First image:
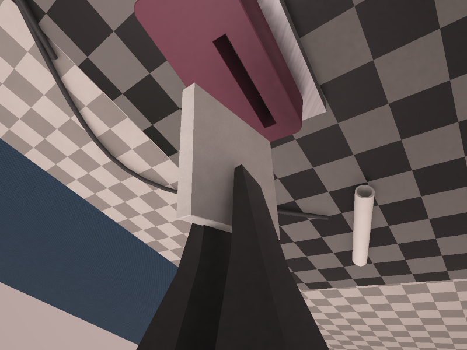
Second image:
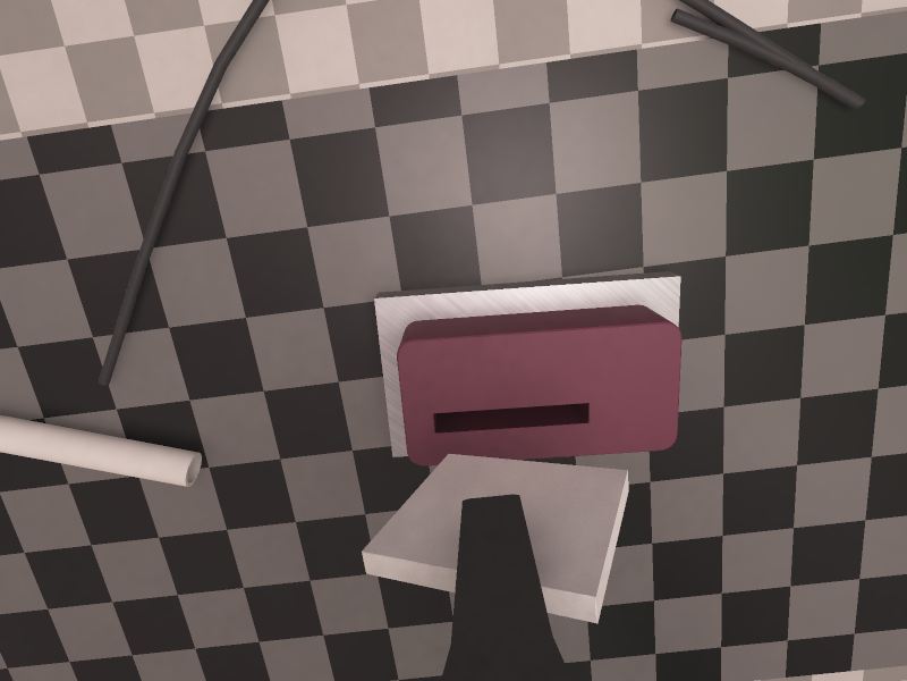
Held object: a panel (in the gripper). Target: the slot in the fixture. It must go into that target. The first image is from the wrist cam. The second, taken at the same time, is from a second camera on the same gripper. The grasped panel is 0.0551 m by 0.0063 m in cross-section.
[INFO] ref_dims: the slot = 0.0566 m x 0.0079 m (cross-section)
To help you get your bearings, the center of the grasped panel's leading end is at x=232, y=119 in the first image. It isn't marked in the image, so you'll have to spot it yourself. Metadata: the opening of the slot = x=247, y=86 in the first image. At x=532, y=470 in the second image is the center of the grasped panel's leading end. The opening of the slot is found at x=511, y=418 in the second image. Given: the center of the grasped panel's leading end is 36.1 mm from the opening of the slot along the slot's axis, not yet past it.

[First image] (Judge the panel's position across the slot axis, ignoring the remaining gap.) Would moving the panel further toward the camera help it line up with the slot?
No
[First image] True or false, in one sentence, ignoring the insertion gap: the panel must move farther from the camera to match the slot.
True, it must move farther from the camera.
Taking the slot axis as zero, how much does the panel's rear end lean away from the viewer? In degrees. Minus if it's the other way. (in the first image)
17
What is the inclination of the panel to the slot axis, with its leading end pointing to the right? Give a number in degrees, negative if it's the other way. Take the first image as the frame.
-18
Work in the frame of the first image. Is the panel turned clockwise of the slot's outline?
No.
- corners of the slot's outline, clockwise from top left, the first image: x=212, y=41, x=225, y=33, x=276, y=123, x=264, y=128
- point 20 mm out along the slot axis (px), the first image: x=240, y=105
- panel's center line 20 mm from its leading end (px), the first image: x=234, y=159
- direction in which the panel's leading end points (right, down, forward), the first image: [-0.04, -0.91, 0.41]
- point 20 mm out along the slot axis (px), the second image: x=517, y=443
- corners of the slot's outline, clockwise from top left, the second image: x=433, y=413, x=589, y=403, x=589, y=423, x=435, y=433
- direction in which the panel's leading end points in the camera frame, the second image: [0.41, -0.28, 0.87]
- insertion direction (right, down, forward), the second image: [0.00, -0.28, 0.96]
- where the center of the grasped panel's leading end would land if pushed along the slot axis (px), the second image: x=518, y=419
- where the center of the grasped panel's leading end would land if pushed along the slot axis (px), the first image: x=246, y=81
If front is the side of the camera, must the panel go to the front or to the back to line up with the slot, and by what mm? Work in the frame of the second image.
To the front, 1.2 mm.
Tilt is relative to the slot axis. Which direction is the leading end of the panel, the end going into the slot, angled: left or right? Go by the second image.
right
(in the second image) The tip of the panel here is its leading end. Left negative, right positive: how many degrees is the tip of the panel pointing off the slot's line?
24°
